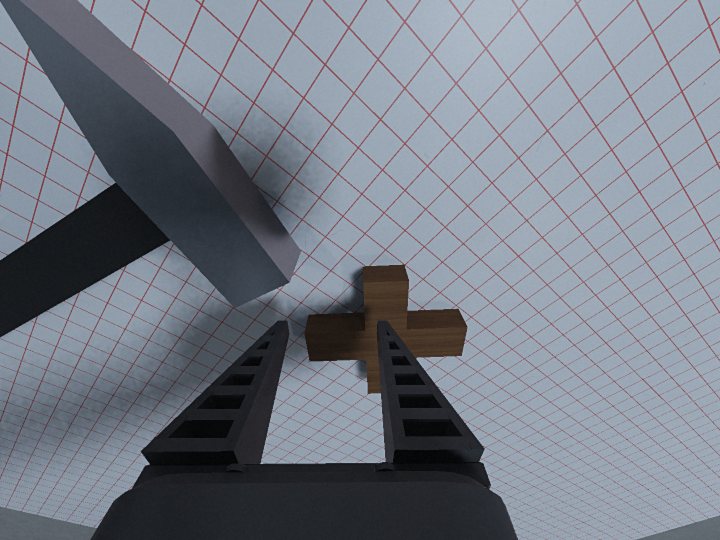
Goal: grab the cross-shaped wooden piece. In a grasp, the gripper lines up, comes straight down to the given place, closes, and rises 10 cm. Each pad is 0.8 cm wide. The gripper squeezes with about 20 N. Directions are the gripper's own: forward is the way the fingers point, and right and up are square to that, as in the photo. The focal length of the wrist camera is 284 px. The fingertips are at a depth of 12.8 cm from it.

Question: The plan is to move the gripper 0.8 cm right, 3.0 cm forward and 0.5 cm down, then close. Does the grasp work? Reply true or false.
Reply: false

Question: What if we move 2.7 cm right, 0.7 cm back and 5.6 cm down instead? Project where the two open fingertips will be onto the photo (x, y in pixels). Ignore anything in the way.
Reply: (348, 415) and (423, 414)
